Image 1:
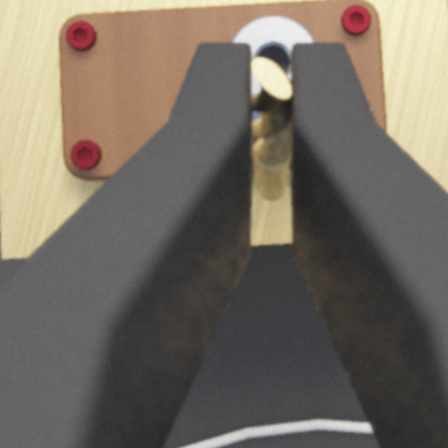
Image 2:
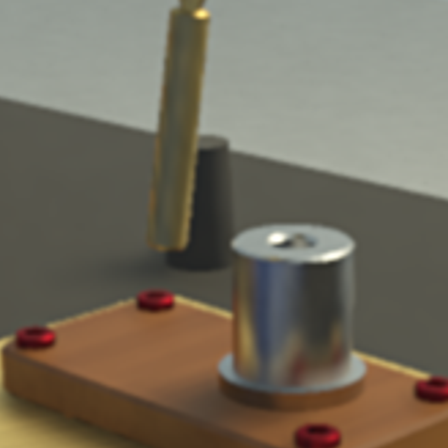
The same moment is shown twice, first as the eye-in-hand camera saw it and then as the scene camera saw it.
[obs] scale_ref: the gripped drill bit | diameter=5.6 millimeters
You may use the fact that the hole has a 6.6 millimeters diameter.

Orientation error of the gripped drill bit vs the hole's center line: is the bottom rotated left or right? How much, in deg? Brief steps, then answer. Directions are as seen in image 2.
Bottom at [165, 246]
30 mm back along its center line: [188, 31]
If it were straight, that would be at [163, 33]
The difference has a component of 23.8 px right
At about 7.38 px/mm, that's 23.8 / 7.38 = 3.2 mm
Its top leans asin(3.2 / 30) = 6° that way, so its bottom points left
So: 6 degrees left

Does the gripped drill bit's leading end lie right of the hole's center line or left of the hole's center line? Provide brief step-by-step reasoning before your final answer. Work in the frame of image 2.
Bottom at [165, 246], hole at [293, 241]
Gap along the axis ≈ 4.1 mm
Pushed straight in, it lands at [165, 274]
Its miss has a component of 127.5 px left
Scale that way ≈ 7.0 px/mm
Offset = 127.5 / 7.0 = 18.2 mm
So: Left

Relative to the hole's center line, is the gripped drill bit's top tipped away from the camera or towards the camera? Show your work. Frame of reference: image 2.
Bottom at [165, 246]
30 mm back along its center line: [188, 31]
If it were straight, that would be at [163, 33]
The difference has a component of 3.3 px away from the camera
At about 1.45 px/mm, that's 3.3 / 1.45 = 2.3 mm
Its top leans asin(2.3 / 30) = 4° that way, so its bottom points towards the camera
So: Away

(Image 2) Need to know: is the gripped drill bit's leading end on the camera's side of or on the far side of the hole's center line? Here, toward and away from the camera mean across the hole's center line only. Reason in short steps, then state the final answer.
Bottom at [165, 246], hole at [293, 241]
Gap along the axis ≈ 4.1 mm
Pushed straight in, it lands at [165, 274]
Its miss has a component of 33.5 px towards the camera
Scale that way ≈ 2.06 px/mm
Offset = 33.5 / 2.06 = 16.3 mm
So: Camera's side
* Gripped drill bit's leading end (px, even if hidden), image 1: [271, 186]
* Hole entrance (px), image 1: [273, 61]
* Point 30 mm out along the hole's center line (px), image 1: [270, 30]
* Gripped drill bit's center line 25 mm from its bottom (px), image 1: [271, 161]
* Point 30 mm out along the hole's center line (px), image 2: [294, 39]
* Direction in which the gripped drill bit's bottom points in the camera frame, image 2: [-0.12, 0.98, 0.18]
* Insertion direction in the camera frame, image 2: [-0.01, 0.97, 0.26]
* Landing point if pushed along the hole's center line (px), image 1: [271, 187]
